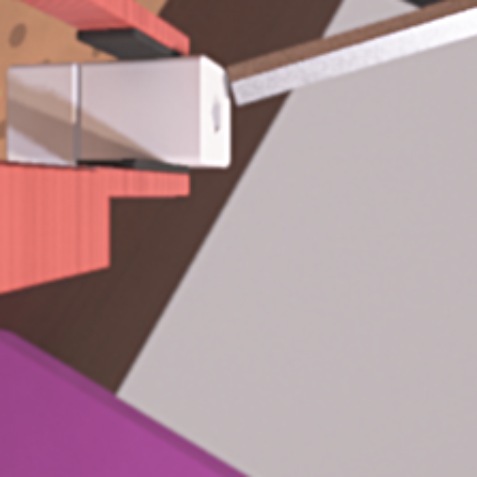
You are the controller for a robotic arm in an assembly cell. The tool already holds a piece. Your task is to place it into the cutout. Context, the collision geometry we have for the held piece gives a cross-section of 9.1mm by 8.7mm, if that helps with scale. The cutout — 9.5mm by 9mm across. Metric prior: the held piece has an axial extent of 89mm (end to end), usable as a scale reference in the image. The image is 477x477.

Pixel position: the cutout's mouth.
[216, 114]
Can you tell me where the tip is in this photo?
[232, 87]
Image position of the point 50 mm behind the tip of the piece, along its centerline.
[440, 24]
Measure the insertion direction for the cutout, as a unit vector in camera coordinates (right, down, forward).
[-0.97, 0.00, 0.23]
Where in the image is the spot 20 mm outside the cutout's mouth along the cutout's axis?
[306, 112]
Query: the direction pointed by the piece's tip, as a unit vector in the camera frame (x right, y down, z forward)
[-0.96, 0.28, 0.03]
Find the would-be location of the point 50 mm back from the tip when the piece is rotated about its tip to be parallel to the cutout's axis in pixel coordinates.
[456, 79]
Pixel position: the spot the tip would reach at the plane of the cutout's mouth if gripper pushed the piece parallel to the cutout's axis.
[225, 87]
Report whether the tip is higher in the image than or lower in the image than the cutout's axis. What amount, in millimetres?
higher, 6.0 mm
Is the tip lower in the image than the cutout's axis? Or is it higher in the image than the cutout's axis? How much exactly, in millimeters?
higher, 6.0 mm
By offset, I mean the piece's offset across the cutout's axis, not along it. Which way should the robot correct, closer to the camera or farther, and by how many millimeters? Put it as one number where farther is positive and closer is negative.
-8.8 mm
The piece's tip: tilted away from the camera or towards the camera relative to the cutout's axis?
towards
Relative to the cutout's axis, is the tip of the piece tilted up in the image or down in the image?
down
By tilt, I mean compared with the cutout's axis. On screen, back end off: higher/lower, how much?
Higher, 14.9°
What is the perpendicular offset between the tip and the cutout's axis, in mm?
10.6 mm
